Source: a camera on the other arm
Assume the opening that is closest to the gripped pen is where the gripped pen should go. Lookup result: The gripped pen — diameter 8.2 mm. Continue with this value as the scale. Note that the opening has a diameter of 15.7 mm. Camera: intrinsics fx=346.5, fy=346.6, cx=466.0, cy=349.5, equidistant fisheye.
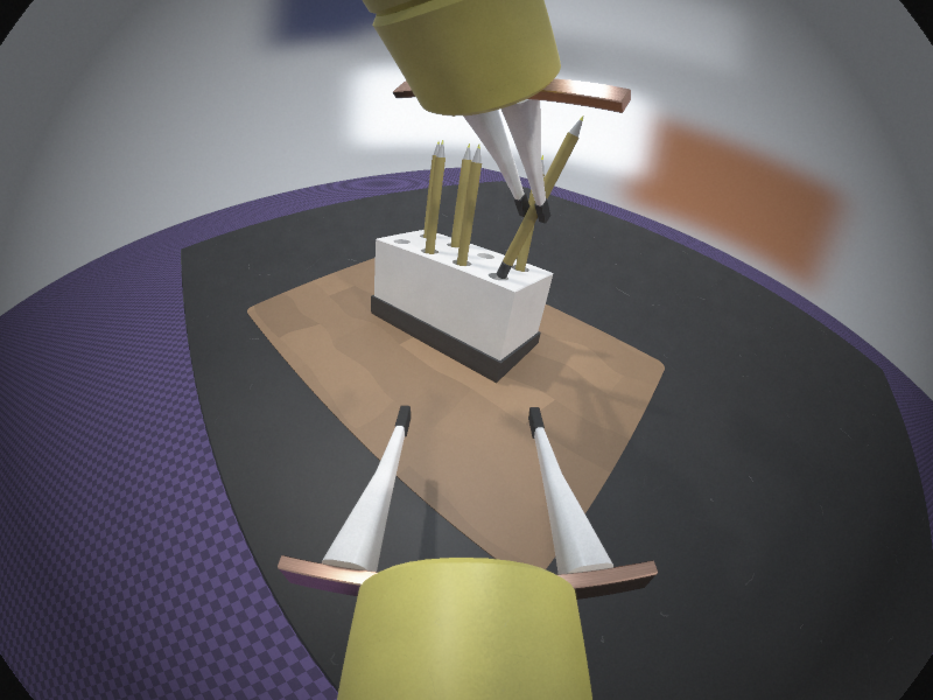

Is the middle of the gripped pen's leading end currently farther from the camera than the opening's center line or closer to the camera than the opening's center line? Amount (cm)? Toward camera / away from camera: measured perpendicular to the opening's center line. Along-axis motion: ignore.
Unclear from this view: probably between 0.3 cm closer and 0.8 cm farther. I'd look again from closer, or from another side.
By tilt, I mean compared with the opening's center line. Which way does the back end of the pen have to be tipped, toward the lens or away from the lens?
Away from the lens
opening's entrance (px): [498, 276]
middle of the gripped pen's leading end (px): [500, 276]
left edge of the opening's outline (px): [488, 274]
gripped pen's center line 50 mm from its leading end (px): [529, 219]
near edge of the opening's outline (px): [497, 280]
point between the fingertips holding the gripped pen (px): [535, 215]
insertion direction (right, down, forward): [-0.14, 0.83, 0.54]
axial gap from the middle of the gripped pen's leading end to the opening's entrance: 0.1 cm
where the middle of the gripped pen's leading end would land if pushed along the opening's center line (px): [500, 277]
